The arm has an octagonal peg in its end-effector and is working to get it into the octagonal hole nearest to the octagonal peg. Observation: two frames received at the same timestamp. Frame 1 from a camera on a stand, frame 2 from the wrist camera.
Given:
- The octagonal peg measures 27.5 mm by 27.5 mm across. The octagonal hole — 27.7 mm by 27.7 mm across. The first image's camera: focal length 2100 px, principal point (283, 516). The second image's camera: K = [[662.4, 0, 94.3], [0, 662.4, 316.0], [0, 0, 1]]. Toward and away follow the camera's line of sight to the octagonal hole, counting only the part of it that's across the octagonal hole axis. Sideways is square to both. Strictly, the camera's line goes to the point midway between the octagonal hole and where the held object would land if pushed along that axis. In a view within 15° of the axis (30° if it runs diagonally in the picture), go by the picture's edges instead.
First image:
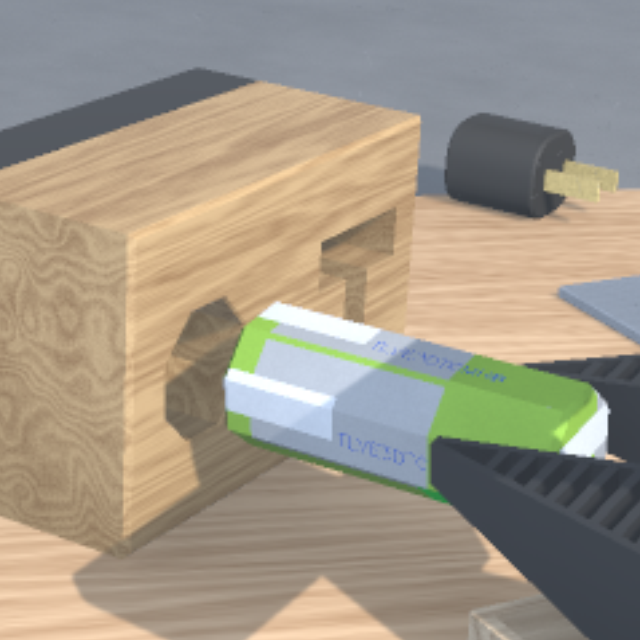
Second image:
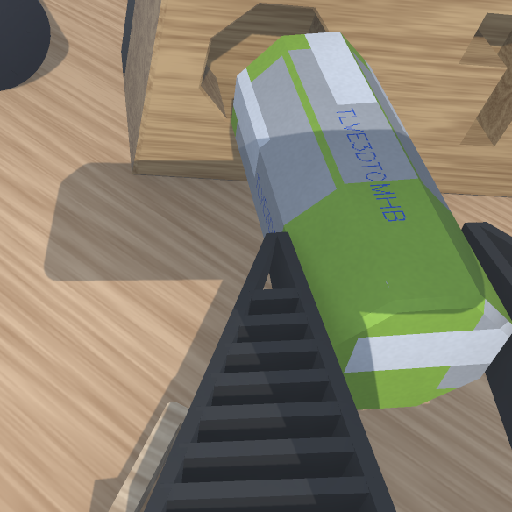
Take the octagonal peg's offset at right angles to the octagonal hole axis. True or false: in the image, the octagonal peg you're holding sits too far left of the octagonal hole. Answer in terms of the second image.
False
